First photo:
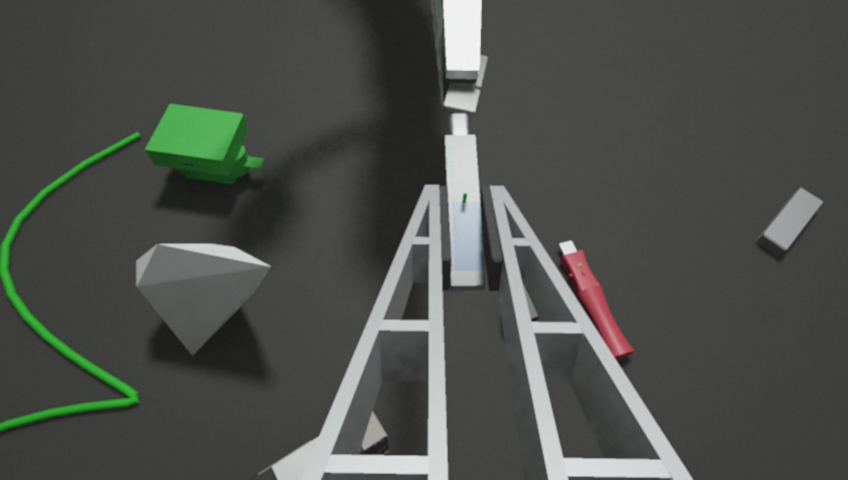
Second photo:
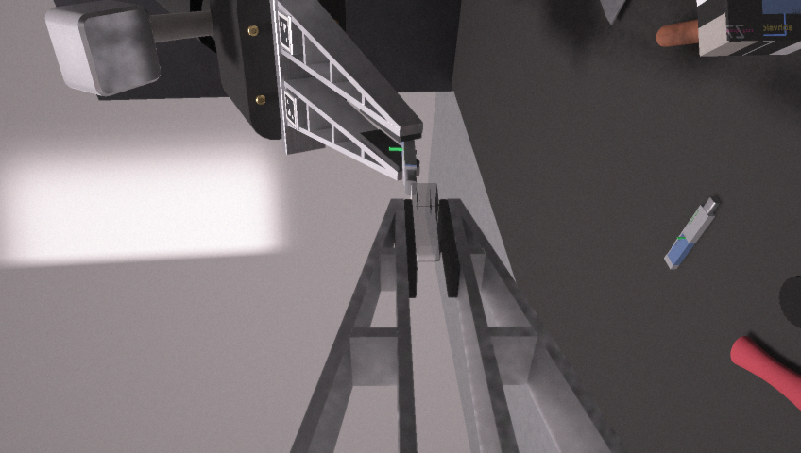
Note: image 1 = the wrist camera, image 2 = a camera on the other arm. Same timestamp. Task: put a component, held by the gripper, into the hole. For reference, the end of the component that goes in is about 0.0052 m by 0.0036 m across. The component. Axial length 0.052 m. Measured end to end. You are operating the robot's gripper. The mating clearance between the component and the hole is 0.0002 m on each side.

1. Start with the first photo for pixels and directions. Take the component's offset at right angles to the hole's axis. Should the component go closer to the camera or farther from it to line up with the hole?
Farther
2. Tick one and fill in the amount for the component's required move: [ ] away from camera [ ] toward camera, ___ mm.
Away from camera, 3.7 mm
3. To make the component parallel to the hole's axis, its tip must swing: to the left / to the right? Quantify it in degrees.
14 degrees right
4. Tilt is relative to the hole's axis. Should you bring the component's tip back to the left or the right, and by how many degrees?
The right, 14°
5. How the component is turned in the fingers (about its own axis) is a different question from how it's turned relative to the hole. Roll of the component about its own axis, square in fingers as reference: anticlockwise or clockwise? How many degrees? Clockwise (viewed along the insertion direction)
0 degrees
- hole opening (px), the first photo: (457, 117)
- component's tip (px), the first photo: (458, 117)
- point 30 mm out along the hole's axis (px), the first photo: (436, 202)
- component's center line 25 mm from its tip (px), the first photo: (462, 192)
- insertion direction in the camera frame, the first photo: [0.22, -0.87, 0.44]
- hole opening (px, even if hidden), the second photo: (423, 193)
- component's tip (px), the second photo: (410, 188)
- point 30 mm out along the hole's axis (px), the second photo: (419, 134)
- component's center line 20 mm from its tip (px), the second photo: (408, 160)
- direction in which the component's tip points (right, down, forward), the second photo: [0.01, 0.53, -0.85]
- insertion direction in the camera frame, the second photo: [0.02, 0.72, -0.70]
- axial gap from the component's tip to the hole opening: 2.9 mm
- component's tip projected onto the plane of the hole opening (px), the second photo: (410, 194)
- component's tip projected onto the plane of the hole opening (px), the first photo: (460, 109)
